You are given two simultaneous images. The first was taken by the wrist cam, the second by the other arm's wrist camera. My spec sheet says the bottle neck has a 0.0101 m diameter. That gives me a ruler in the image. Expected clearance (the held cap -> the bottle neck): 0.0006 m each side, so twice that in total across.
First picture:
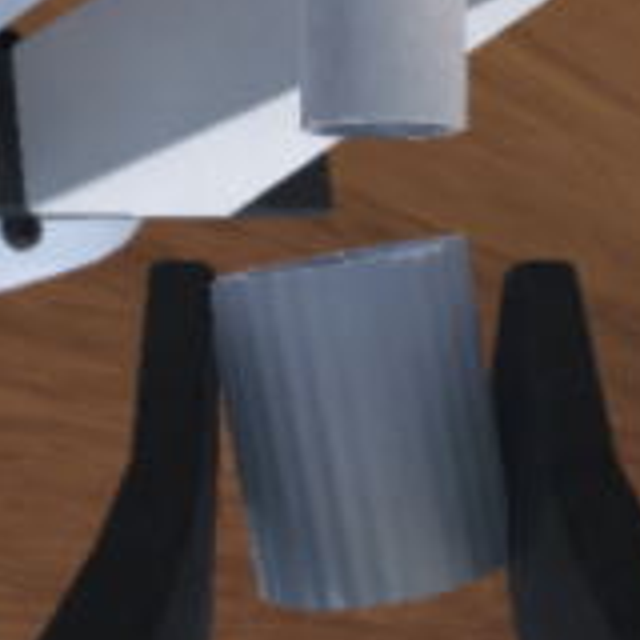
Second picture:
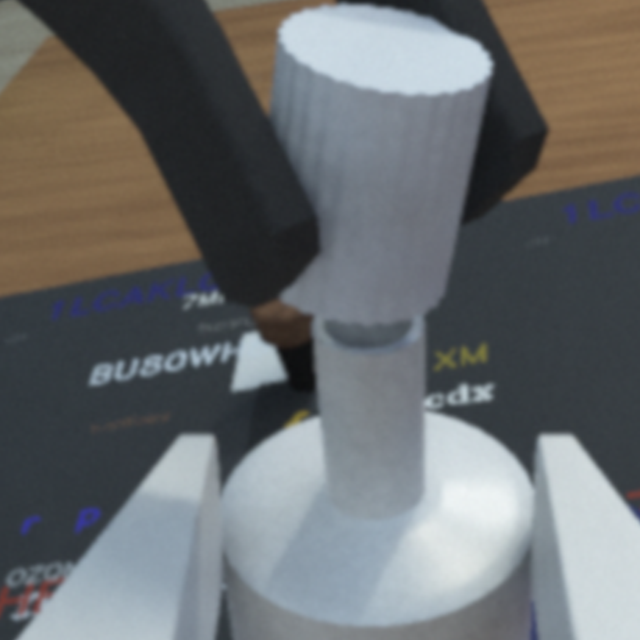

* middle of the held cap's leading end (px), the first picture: [331, 258]
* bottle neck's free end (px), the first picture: [382, 130]
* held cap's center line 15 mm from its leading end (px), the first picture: [373, 491]
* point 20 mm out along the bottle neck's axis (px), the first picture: [380, 458]
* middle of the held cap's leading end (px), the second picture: [349, 271]
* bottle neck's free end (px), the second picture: [368, 321]
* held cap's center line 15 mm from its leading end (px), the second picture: [375, 108]
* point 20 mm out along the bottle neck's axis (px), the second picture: [359, 122]
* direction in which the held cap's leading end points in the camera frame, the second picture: [-0.16, 0.79, 0.60]
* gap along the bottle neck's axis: 7.7 mm
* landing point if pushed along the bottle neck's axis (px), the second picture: [353, 343]
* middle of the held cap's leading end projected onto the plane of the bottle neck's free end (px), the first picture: [332, 134]
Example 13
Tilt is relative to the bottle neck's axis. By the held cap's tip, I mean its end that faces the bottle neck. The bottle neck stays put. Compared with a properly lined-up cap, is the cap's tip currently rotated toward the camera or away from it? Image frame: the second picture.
The tip is rotated 3° toward the camera.
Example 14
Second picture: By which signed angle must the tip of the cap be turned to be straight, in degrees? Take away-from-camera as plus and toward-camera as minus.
+3°
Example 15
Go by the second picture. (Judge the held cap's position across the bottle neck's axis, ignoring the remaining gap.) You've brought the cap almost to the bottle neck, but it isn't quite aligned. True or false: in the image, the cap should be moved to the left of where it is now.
False
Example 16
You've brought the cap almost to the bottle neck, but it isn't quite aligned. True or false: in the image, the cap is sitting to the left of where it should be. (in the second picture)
True
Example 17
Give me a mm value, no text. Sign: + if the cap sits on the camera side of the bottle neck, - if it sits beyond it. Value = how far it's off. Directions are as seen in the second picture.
3.3
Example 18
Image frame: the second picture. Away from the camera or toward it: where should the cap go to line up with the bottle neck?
Away from it
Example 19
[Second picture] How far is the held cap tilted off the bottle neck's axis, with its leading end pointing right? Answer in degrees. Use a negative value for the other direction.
-11
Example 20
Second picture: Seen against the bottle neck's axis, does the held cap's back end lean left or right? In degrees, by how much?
11 deg right
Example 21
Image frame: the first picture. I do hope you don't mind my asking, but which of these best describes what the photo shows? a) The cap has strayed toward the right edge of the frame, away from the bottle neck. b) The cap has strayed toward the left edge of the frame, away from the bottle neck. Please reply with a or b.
b
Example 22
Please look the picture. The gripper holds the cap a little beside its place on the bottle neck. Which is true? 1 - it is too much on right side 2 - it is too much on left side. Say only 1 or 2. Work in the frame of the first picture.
2
